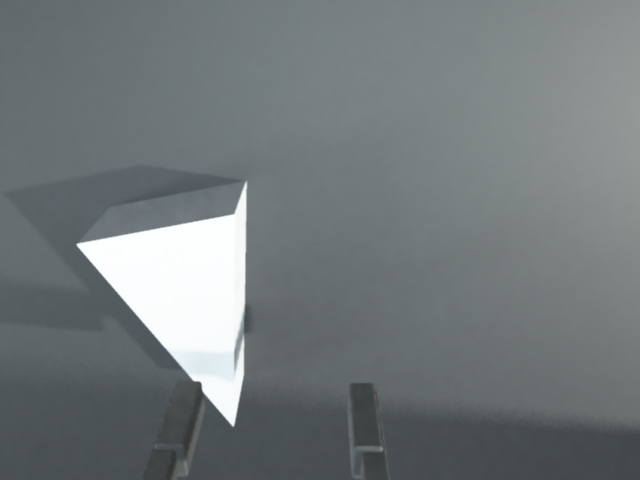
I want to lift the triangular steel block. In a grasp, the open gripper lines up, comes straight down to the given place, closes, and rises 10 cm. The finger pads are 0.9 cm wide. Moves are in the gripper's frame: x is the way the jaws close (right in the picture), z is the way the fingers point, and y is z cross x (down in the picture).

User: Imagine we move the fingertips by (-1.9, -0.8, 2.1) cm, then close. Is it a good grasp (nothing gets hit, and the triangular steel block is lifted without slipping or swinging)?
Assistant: Yes

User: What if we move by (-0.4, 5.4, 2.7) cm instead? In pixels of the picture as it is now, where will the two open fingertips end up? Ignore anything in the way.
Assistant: (221, 444) and (329, 445)

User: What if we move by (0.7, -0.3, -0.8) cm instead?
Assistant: (223, 409) and (376, 411)
